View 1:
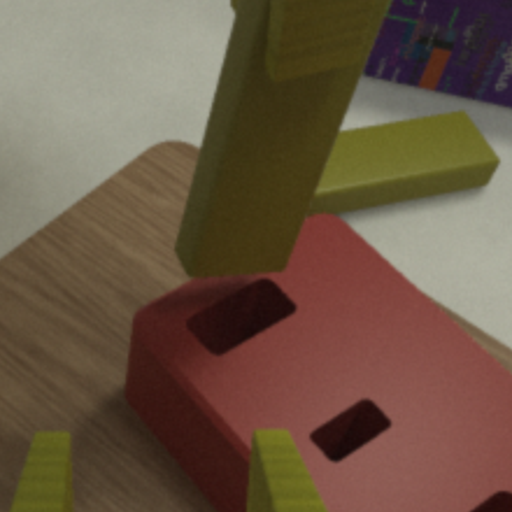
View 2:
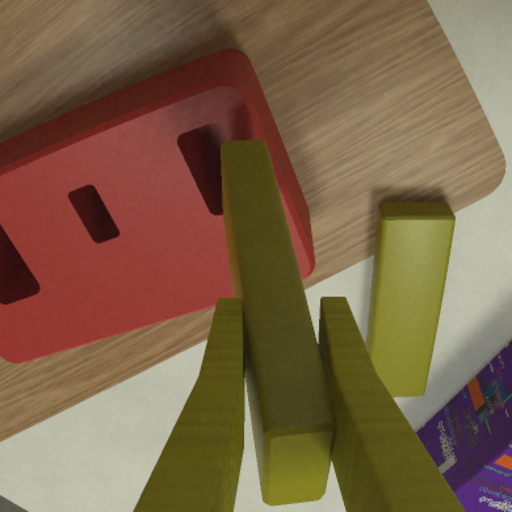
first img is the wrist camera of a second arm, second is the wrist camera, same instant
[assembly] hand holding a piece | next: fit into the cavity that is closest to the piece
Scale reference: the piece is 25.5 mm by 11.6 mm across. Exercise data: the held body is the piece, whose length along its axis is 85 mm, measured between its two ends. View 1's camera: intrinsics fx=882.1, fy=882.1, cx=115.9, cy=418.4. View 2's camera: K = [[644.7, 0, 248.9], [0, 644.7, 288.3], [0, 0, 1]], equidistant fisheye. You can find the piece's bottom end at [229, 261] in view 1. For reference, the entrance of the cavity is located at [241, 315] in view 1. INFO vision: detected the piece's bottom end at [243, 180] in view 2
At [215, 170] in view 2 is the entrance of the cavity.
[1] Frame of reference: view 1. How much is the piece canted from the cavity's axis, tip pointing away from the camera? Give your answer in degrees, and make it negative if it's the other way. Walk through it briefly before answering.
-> Tip at [229, 261]
30 mm back along its center line: [265, 151]
If it were straight, that would be at [253, 164]
The difference has a component of 18.0 px away from the camera
At about 3.3 px/mm, that's 18.0 / 3.3 = 5.5 mm
Its rear end leans asin(5.5 / 30) = 11° that way, so its tip points towards the camera
Final answer: -11
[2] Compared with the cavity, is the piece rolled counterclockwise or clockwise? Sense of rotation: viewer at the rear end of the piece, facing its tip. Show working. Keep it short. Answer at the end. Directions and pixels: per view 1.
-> Across its tip, its midline runs from [182, 264] to [274, 258]
Matched to the cavity, that would run from [191, 276] to [264, 247]
So it's rolled about 20° clockwise
Final answer: Clockwise
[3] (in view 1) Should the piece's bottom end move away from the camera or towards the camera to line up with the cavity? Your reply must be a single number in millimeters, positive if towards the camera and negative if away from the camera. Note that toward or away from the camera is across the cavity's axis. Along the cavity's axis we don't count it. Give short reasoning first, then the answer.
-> View 1: tip at [229, 261], cavity at [241, 315]
View 2: tip at [243, 180], cavity at [215, 170]
Let g be the gap along the axis, d the offset away from view 1's camera, and s the offset to the right in view 1
s ≈ -6.2 mm
In view 1 it looks 11.3 mm out along the axis: 0.64 g + 0.77 d + 0.02 s = 11.3
In view 2 it looks 7.7 mm across the axis (right is positive): 0.93 d - 0.36 s = 7.7
Solving: g = 10.8 mm, d = 5.9 mm
Final answer: 5.9
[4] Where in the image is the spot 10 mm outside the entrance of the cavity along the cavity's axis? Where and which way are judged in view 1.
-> [249, 288]
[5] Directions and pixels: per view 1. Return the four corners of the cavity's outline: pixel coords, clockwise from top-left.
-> [181, 321], [266, 274], [301, 309], [215, 359]
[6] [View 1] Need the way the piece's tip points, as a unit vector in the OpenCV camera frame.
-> [-0.16, 0.64, 0.75]
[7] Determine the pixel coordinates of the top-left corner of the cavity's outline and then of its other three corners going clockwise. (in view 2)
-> [173, 136], [218, 120], [255, 203], [212, 217]
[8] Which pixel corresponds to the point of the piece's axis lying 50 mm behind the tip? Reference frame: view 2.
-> [270, 321]
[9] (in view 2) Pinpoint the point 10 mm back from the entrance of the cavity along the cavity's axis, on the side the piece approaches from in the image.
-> [212, 187]
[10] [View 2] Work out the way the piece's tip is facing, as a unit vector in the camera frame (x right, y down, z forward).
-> [-0.11, -0.69, 0.71]
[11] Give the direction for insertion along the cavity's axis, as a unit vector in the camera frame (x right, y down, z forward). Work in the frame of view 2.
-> [0.02, -0.59, 0.81]
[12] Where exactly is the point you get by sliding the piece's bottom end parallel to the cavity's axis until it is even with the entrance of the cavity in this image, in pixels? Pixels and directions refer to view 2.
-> [244, 162]
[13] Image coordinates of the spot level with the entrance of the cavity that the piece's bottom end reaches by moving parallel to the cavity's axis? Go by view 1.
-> [221, 291]
